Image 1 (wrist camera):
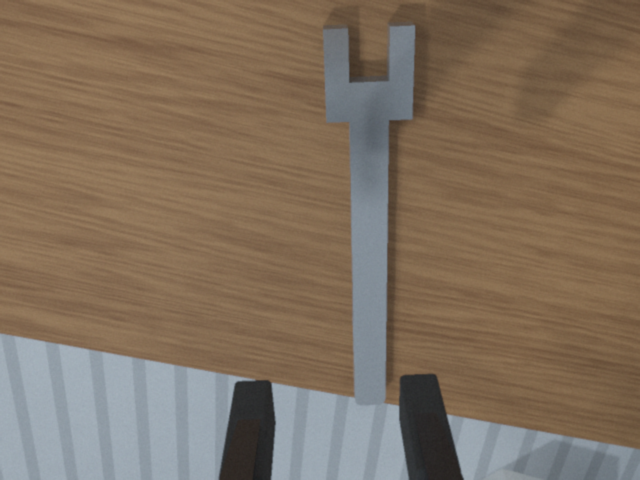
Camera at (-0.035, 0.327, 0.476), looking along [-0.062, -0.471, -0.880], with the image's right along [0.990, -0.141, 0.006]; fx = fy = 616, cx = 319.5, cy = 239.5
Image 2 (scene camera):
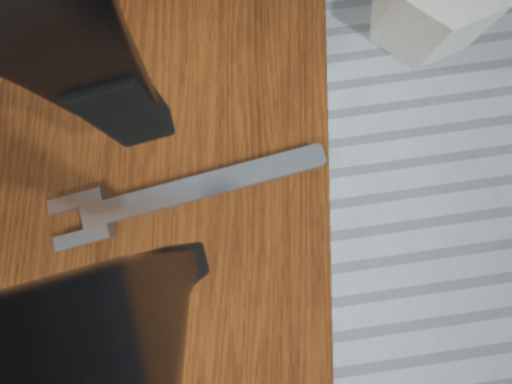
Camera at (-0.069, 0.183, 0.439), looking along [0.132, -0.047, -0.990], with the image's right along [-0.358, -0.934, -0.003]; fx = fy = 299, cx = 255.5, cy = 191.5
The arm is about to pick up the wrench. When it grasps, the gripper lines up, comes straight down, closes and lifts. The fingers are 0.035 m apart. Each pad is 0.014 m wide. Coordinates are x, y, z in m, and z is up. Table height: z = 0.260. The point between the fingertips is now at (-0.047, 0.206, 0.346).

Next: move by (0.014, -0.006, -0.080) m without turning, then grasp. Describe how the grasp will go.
It's held firmly, and lifts cleanly.

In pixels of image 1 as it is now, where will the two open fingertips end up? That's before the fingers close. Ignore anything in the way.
(323, 267) and (411, 263)

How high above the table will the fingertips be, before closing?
0.005 m

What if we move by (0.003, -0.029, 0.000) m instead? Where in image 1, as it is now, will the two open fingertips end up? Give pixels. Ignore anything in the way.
(300, 472) and (416, 468)

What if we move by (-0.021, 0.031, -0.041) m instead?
(198, 244) and (308, 239)
